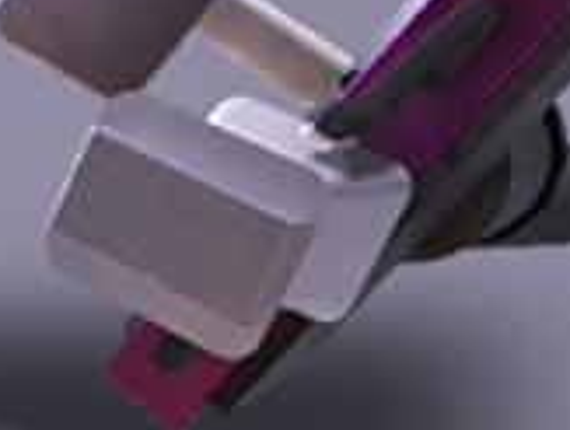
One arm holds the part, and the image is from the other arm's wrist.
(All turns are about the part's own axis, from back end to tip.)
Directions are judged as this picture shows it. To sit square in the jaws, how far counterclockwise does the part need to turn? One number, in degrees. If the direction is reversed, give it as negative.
-15
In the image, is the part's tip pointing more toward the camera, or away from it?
Toward
